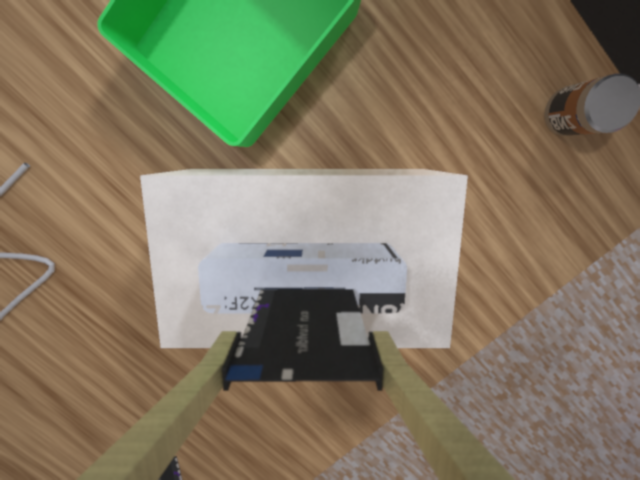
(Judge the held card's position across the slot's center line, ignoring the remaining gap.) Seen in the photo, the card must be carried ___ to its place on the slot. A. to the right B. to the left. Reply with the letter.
B
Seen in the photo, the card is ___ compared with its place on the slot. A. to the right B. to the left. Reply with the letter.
A
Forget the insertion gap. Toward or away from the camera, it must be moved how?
Away from the camera
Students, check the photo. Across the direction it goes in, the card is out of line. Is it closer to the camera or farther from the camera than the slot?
Closer
